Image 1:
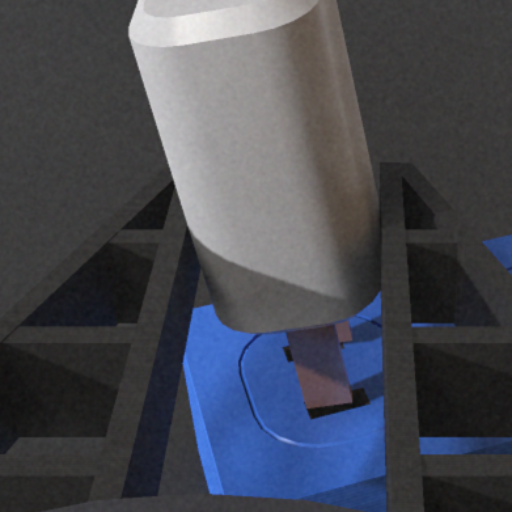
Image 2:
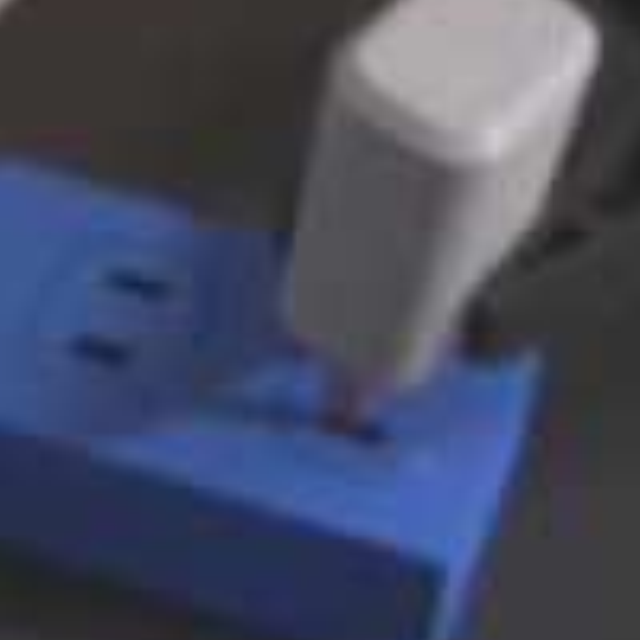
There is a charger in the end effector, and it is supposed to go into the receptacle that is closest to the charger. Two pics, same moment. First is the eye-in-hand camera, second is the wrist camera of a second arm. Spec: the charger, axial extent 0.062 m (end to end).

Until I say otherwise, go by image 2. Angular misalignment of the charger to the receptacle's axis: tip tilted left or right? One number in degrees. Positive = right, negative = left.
-6
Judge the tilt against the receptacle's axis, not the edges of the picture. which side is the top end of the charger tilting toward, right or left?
right
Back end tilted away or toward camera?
toward
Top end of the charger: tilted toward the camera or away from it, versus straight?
Toward
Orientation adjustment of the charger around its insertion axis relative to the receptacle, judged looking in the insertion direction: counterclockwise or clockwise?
counterclockwise
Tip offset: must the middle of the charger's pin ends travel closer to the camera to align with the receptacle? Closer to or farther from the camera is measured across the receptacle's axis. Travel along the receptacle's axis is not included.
yes
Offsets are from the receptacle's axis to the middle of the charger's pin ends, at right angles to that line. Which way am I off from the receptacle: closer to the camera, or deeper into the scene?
Deeper into the scene.
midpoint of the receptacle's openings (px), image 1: (325,374)
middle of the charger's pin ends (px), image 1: (330,371)
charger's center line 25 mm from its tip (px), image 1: (293,227)
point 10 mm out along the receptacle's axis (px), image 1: (318,317)
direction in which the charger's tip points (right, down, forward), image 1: [0.18, 0.84, 0.51]
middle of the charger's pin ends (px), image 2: (367,385)
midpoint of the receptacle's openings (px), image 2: (370,393)
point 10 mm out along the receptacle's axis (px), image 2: (376,344)
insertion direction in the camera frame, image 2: [-0.01, 0.55, 0.83]
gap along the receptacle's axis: 0.7 mm
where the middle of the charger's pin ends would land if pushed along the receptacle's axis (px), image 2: (366,388)
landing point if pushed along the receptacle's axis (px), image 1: (331,375)
